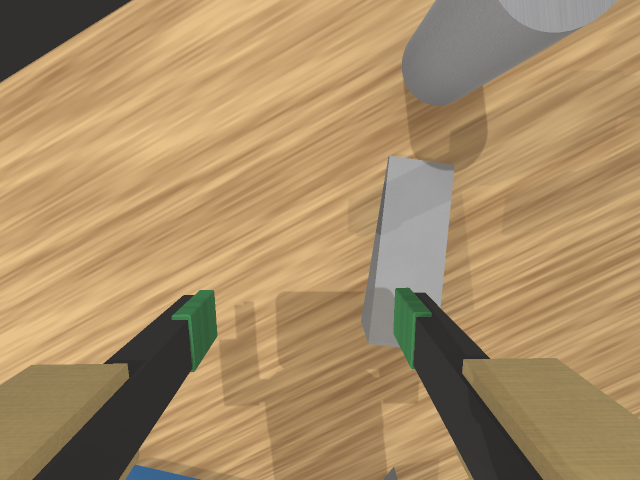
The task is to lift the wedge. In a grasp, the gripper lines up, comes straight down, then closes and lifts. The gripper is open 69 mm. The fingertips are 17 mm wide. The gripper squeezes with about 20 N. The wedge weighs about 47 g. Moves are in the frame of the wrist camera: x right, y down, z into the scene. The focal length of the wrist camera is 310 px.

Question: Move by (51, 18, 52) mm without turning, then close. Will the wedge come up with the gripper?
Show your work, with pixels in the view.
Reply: Open fingertips: (340, 323) and (463, 321)
Their height above the table: 14 mm
Way in: clear.
The fingers overlap it by 12 mm from their tips.
Width at the pads: 37 mm
Once gripped, the pads press on it head-on.
Weight: about 47 g
Center of mass: (404, 272), 29 mm horizontally from the middle of where it's gripped
The pads can hold that.
Answer: Yes.
